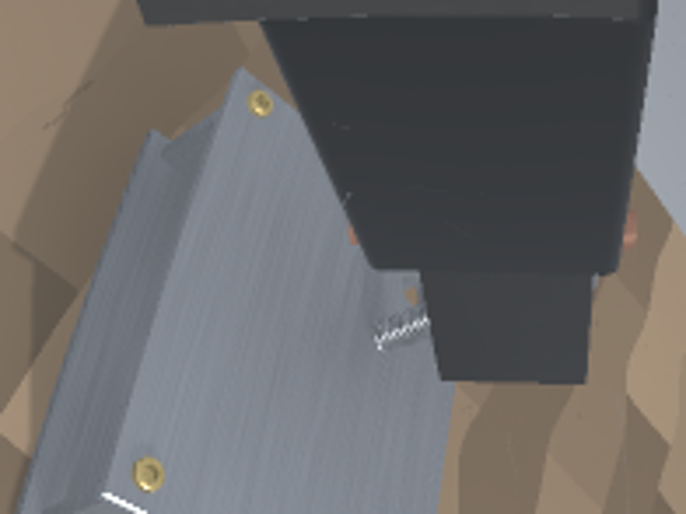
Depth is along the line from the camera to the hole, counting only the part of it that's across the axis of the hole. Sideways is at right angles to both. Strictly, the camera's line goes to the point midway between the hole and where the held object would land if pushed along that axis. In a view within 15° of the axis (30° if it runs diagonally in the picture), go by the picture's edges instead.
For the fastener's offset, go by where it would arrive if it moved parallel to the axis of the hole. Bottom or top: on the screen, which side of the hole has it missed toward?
bottom
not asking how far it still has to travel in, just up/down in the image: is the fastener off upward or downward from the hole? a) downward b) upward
a
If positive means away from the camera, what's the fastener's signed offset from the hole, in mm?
-15.9 mm
